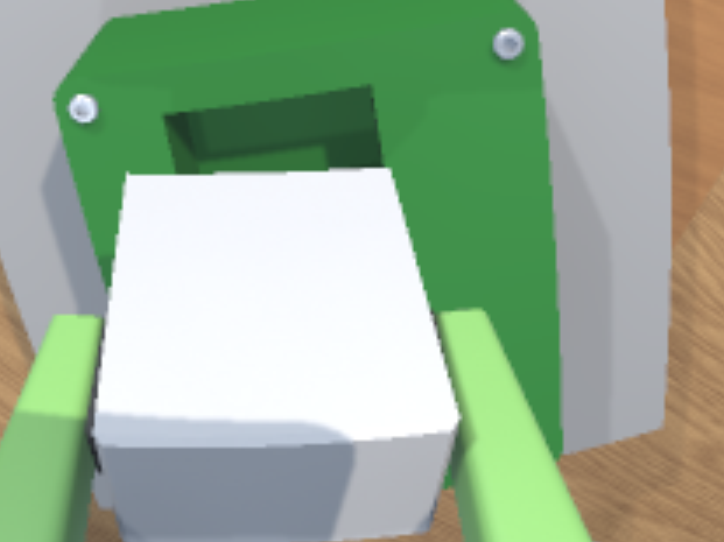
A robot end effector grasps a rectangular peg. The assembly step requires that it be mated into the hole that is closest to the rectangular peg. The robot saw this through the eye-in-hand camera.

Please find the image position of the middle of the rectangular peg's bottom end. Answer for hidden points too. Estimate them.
(259, 234)
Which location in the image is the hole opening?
(278, 165)
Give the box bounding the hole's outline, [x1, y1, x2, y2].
[162, 84, 390, 237]
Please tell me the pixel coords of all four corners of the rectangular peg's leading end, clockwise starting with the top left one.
(134, 174), (381, 168), (371, 282), (147, 289)
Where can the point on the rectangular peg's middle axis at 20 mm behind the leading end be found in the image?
(266, 338)
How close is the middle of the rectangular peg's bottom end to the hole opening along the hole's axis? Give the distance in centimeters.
2.7 cm
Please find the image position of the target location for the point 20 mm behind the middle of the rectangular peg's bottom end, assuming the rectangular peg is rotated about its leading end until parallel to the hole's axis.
(251, 316)
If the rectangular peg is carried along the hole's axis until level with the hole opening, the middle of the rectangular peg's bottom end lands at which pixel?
(266, 154)
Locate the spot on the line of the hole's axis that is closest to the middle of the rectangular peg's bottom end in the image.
(273, 248)
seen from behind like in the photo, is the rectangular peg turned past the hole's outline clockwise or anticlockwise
clockwise
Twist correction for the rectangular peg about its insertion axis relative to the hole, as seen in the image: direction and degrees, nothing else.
counterclockwise 10°
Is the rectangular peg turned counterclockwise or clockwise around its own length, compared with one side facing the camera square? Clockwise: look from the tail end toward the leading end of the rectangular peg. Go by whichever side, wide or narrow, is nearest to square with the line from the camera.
clockwise
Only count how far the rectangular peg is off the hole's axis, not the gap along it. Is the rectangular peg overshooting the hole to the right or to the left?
left
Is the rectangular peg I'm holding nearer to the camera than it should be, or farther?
It's nearer than it should be.
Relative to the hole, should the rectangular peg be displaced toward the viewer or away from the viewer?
Away from the viewer
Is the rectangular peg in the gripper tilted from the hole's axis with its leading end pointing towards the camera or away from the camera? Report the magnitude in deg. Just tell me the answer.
11° towards
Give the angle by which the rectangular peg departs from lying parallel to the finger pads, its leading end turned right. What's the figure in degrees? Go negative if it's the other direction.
-2
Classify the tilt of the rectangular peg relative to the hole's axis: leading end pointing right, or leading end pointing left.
left
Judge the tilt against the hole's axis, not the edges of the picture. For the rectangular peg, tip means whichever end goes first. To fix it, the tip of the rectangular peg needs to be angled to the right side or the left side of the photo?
It needs to be angled to the right side.
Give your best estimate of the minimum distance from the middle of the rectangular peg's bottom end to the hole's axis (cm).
0.3
